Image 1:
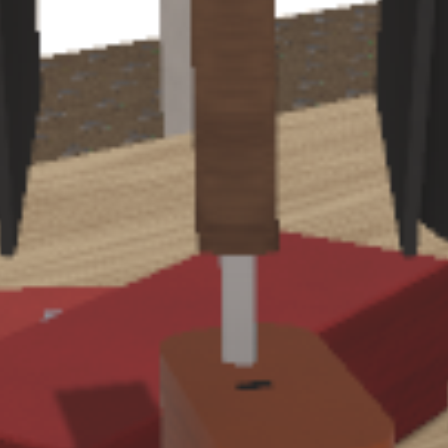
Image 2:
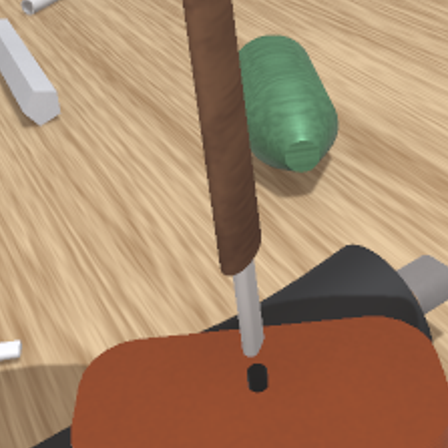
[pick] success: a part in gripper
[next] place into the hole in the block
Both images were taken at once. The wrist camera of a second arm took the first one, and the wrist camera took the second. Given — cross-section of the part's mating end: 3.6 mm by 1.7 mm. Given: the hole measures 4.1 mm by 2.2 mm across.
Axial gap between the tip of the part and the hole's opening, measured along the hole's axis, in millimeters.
2.8 mm
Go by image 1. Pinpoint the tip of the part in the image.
(239, 361)
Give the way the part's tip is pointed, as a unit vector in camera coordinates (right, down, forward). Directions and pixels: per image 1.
[0.02, 0.96, 0.29]
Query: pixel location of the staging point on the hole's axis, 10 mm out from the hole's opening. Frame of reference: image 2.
(247, 299)
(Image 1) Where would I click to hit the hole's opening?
(254, 385)
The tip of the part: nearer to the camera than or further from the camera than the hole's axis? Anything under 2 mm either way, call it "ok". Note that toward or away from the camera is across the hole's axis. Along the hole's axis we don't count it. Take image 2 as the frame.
ok
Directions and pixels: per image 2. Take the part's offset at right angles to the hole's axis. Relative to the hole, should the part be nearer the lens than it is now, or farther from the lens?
Nearer
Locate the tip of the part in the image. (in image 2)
(253, 345)
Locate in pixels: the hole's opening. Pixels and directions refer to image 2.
(257, 377)
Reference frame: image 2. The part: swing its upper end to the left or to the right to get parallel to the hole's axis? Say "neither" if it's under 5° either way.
neither
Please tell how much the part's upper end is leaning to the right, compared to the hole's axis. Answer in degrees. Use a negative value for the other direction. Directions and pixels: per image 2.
0
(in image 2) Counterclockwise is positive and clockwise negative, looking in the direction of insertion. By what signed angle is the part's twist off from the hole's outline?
-21°
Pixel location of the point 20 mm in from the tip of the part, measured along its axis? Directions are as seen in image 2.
(232, 183)
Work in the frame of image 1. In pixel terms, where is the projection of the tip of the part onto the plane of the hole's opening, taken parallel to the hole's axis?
(240, 386)
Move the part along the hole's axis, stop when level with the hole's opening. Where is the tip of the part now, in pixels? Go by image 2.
(256, 366)
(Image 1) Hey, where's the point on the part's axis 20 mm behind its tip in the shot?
(236, 174)
